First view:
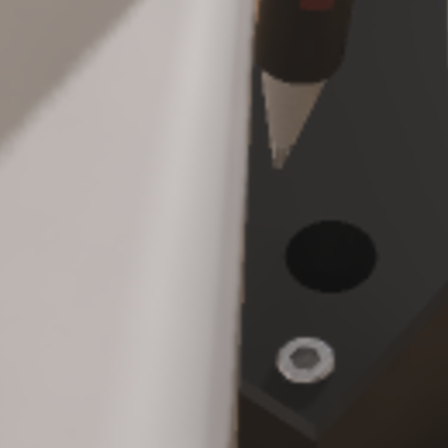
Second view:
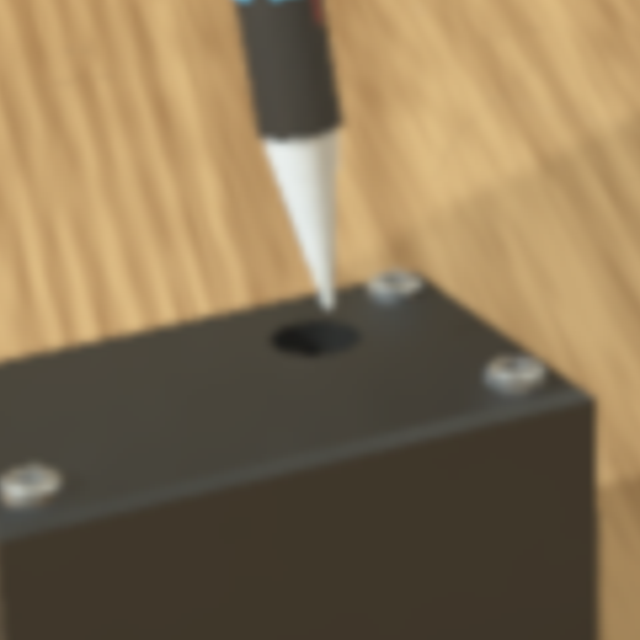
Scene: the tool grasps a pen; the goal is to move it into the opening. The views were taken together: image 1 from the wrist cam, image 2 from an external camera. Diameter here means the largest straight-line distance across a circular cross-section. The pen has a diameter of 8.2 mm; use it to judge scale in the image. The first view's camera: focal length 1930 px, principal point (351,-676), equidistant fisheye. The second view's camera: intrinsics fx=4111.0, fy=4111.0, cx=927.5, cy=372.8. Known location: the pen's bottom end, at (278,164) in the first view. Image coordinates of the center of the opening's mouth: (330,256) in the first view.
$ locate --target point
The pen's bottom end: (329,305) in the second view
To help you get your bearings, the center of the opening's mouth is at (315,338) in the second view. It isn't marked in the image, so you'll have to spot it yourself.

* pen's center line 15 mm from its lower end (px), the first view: (295,67)
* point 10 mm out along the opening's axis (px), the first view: (330,195)
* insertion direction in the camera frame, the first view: [0.00, 0.89, 0.46]
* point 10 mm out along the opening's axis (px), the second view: (310,241)
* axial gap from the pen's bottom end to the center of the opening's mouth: 7 mm
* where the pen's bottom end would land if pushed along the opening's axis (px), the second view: (332,370)
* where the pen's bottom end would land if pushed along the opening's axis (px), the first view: (279,205)

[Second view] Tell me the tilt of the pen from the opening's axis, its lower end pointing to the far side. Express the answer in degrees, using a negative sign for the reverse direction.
-3.8

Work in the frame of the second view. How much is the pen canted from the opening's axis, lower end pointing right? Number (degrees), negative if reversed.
6.3

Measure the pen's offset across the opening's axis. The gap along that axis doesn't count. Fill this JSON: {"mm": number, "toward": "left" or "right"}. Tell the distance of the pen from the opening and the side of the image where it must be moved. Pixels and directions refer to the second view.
{"mm": 1, "toward": "left"}

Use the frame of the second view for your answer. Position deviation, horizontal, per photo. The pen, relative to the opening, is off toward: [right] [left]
Right

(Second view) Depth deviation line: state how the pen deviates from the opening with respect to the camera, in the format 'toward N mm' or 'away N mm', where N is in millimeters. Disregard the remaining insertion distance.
toward 8 mm
